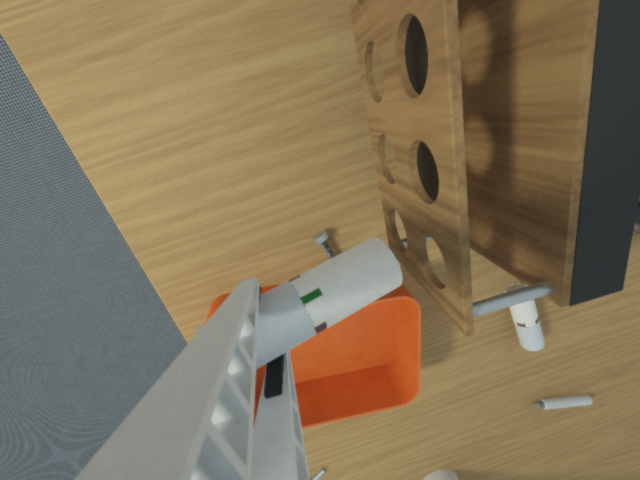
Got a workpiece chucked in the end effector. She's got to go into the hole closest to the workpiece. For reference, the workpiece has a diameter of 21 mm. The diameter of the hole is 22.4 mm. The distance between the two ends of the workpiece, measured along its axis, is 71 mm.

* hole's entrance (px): (431, 261)
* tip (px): (385, 261)
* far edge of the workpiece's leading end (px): (376, 265)
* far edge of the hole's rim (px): (422, 263)
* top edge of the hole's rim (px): (422, 234)
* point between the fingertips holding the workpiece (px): (265, 313)
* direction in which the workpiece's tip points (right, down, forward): [0.87, -0.43, 0.24]
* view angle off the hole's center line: 69°

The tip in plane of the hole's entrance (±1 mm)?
no
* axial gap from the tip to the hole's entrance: 0.0180 m
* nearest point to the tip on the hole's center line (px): (387, 274)
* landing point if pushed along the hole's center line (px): (430, 248)
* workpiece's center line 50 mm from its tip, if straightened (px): (257, 298)

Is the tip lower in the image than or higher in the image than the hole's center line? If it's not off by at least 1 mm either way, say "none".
higher

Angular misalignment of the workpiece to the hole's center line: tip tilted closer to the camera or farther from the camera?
farther

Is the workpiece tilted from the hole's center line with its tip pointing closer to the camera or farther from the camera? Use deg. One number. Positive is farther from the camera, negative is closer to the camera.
10

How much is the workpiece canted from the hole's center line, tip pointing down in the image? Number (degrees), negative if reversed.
-12

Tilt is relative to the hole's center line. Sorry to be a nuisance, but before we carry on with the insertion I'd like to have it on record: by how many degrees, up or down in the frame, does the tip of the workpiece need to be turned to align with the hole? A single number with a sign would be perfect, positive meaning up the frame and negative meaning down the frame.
-12°

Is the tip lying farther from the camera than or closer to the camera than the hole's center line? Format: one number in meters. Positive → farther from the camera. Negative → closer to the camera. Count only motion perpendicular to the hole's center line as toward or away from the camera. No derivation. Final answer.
-0.0025

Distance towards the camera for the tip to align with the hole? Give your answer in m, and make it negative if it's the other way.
-0.0025
